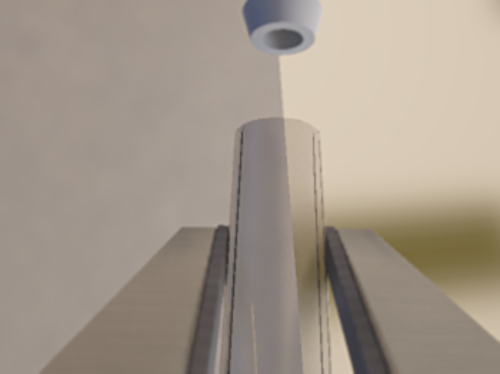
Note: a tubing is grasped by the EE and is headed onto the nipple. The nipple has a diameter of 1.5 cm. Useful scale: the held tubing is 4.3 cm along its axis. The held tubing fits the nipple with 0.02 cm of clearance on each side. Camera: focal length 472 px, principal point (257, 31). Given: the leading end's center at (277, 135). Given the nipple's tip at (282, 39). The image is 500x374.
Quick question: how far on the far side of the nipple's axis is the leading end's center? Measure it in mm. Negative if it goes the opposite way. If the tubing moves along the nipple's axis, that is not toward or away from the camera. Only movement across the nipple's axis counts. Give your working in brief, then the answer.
Leading end at (277, 135), nipple at (282, 39)
Gap along the axis ≈ 9.5 mm
Pushed straight on, it lands at (276, 94)
Its miss has a component of 53.9 px farther from the camera
Scale that way ≈ 2.25 px/mm
Offset = 53.9 / 2.25 = 24.0 mm
So: 24.0
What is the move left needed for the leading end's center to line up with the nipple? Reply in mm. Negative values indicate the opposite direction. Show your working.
Leading end at (277, 135), nipple at (282, 39)
Gap along the axis ≈ 9.5 mm
Pushed straight on, it lands at (276, 94)
Its miss has a component of 6.6 px left
Scale that way ≈ 4.97 px/mm
Offset = 6.6 / 4.97 = 1.3 mm
So: -1.3
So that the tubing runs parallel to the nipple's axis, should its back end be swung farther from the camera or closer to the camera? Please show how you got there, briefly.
If it were straight, the tubing would be seen about 71° from end-on
It's seen about 66° from end-on
Its back end leans 71 - 66 = 5° closer to the camera, so its leading end points farther from the camera
So: Farther
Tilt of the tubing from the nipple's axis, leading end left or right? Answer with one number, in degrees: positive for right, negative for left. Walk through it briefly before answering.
Leading end at (277, 135)
30 mm back along its center line: (276, 296)
If it were straight, that would be at (279, 297)
The difference has a component of 3.3 px left
At about 5.65 px/mm, that's 3.3 / 5.65 = 0.6 mm
Its back end leans asin(0.6 / 30) = 1° that way, so its leading end points right
So: 1
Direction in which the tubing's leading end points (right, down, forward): [0.03, -0.80, 0.60]
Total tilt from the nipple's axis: 5°
